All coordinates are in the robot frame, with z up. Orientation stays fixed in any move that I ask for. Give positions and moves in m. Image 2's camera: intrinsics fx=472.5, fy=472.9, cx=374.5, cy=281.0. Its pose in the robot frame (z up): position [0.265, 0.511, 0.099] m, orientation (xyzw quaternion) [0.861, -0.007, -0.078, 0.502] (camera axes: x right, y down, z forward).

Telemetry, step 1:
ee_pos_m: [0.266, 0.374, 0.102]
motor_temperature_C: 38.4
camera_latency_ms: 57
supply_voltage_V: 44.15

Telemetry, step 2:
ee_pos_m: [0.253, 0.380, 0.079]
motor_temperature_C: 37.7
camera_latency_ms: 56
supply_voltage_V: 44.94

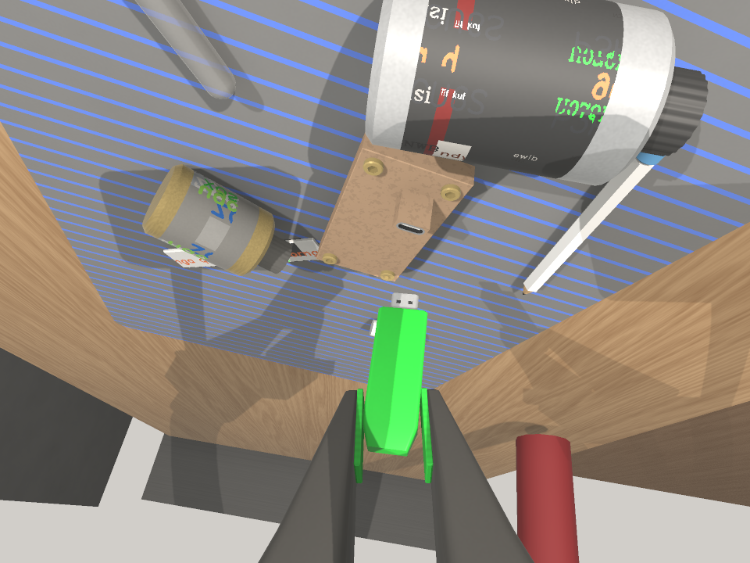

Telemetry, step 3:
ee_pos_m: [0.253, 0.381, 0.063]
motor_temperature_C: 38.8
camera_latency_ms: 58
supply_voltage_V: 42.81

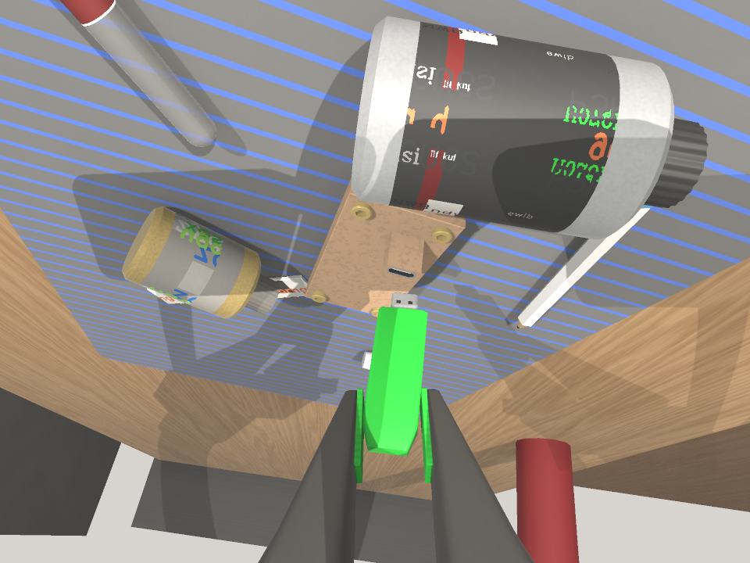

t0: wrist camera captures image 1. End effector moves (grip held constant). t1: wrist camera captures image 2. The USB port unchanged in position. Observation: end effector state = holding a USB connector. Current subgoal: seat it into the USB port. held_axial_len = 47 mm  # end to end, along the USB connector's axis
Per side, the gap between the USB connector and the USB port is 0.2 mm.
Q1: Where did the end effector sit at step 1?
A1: [0.266, 0.374, 0.102]
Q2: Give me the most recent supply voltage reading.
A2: 42.81 V
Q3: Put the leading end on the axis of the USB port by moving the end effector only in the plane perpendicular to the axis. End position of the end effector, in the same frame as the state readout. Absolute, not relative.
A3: [0.251, 0.380, 0.063]
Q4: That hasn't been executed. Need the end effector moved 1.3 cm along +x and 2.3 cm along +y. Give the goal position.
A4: [0.266, 0.404, 0.063]
